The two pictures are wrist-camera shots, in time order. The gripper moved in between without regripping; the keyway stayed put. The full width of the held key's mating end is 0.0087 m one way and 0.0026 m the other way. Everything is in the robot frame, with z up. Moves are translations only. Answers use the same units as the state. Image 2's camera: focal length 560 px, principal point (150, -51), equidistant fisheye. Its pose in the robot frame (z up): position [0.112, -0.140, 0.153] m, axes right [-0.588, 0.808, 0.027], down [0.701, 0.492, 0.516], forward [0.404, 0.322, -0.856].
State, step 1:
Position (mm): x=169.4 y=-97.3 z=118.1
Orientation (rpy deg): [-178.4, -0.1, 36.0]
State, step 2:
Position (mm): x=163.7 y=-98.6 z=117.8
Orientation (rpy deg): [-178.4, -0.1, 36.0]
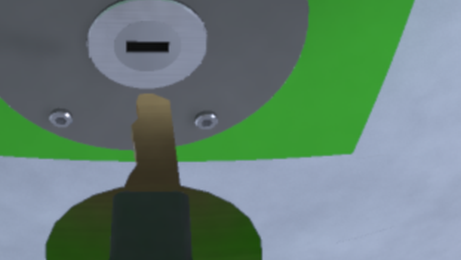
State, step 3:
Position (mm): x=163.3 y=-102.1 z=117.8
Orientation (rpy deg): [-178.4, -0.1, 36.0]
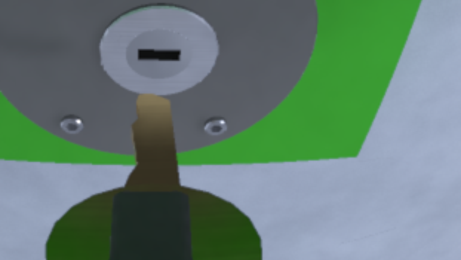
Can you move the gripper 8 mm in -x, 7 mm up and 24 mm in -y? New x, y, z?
x=155.3 y=-126.1 z=124.8
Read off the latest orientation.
[-178.4, -0.1, 36.0]
